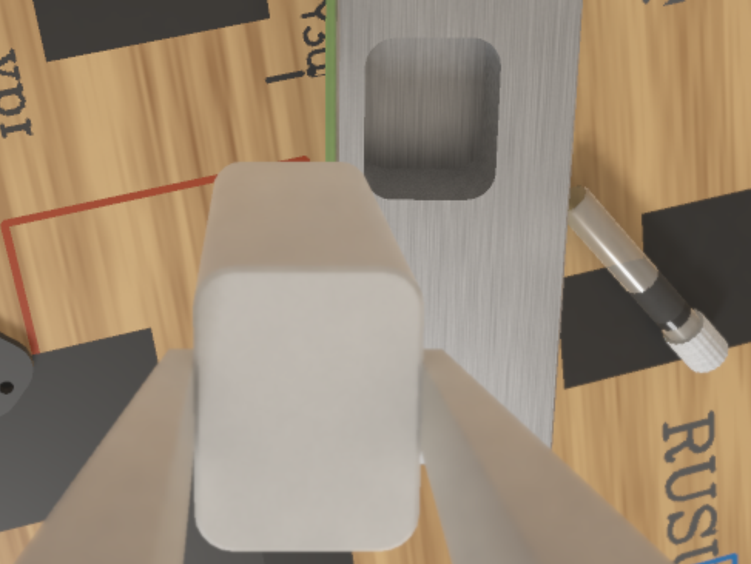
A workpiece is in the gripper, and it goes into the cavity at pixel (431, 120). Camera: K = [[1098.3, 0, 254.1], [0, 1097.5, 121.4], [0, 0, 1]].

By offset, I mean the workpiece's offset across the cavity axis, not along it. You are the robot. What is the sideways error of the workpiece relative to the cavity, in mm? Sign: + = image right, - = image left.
-33 mm
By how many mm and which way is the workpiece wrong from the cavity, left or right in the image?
33 mm left
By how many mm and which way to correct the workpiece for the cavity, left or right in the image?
33 mm right
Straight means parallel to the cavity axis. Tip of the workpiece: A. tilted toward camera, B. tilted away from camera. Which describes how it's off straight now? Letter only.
B
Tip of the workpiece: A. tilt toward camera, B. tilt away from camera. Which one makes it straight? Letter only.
A
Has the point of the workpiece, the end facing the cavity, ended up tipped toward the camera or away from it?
Away from it
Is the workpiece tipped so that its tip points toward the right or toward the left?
Its tip points toward the left.
